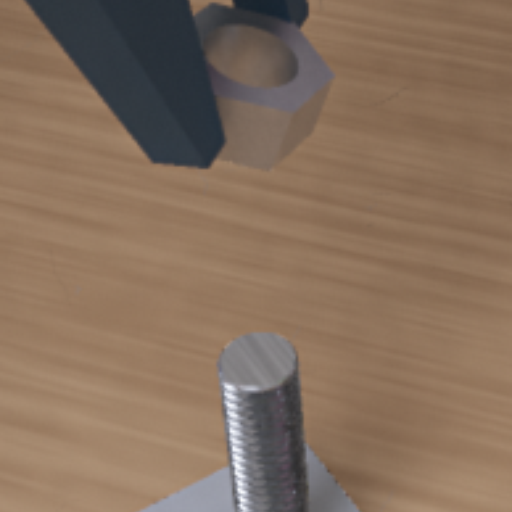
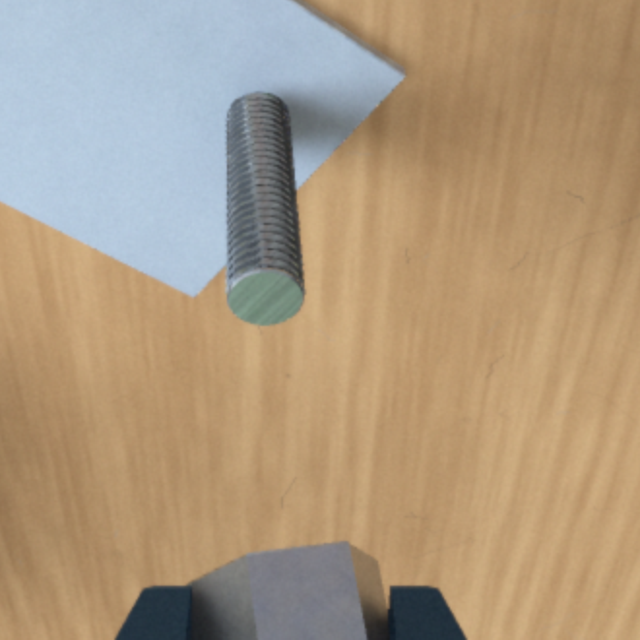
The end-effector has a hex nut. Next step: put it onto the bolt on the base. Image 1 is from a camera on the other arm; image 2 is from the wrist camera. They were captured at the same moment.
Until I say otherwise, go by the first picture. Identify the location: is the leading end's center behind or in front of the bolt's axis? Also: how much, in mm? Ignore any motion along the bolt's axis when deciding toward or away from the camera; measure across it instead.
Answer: 0.9 mm behind
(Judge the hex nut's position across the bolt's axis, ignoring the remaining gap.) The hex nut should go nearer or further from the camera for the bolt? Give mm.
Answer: Nearer, 0.9 mm.
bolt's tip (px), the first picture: (257, 359)
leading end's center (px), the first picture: (230, 115)
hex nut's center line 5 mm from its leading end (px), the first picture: (242, 80)
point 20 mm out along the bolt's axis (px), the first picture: (245, 236)
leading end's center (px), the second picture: (283, 569)
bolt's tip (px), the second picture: (265, 299)
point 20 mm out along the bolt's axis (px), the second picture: (271, 430)
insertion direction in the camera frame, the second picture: [-0.05, -0.61, 0.79]
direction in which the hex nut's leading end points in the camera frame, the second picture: [-0.16, -0.82, 0.55]
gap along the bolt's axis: 36.9 mm
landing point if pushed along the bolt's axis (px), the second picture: (270, 294)
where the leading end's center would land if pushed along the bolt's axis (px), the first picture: (254, 354)
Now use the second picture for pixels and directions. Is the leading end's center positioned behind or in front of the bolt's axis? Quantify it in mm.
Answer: 0.7 mm in front
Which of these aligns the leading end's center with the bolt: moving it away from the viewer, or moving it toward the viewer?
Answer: away
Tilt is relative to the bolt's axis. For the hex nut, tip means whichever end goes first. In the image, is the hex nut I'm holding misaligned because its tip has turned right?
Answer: No
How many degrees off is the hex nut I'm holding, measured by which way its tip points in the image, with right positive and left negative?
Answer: -6°
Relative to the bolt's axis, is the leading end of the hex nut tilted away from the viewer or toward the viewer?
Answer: toward
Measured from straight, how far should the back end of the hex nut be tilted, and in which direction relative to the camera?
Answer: 19°, toward the camera
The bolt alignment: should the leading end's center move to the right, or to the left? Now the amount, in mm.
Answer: 0.6 mm left
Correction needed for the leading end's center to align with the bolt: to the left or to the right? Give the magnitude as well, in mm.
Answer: 0.6 mm left
